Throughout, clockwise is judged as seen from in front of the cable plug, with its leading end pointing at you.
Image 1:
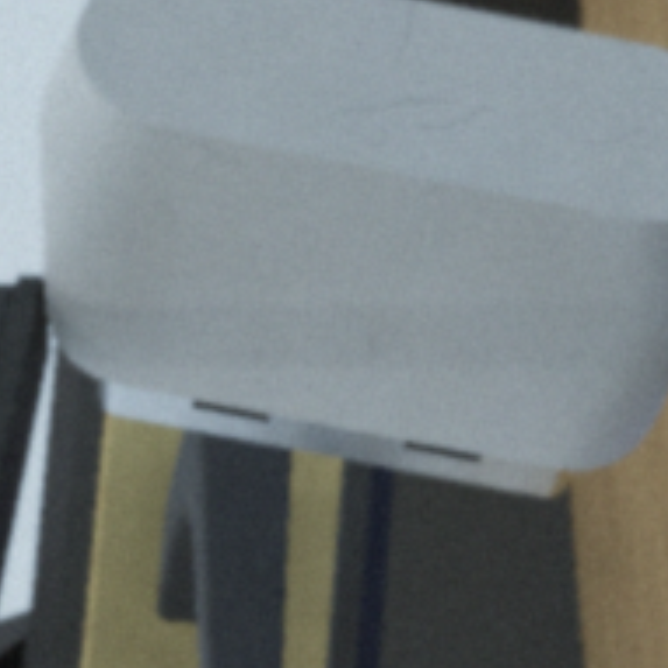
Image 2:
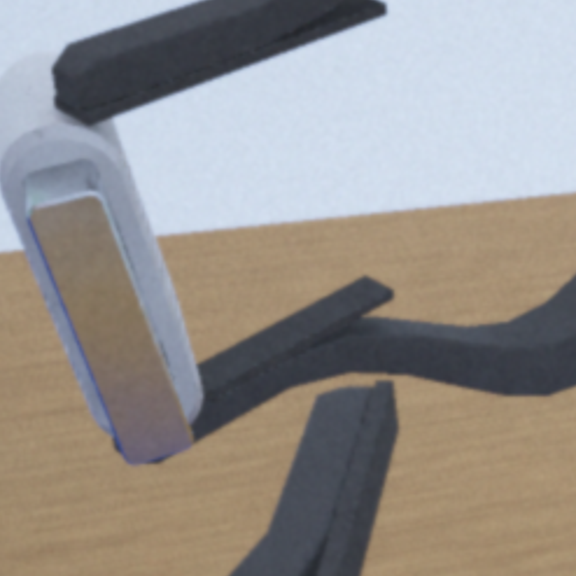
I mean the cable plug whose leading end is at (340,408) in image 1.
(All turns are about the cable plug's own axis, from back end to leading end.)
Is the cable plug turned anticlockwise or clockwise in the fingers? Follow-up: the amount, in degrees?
10° anticlockwise
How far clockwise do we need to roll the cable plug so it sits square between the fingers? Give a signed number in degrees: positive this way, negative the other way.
10
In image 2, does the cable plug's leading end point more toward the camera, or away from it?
Toward
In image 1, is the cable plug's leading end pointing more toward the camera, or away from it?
Away
